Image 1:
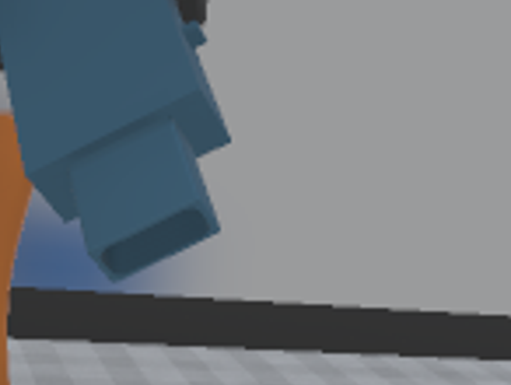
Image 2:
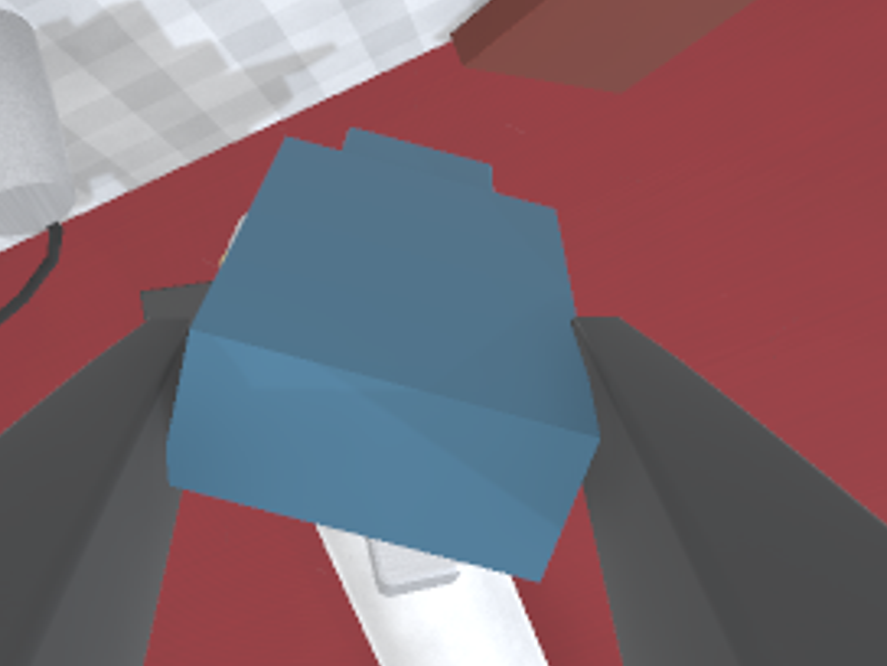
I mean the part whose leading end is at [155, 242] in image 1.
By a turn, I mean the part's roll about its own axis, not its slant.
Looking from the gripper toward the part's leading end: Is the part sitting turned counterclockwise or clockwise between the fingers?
Clockwise

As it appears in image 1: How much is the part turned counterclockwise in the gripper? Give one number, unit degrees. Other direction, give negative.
15
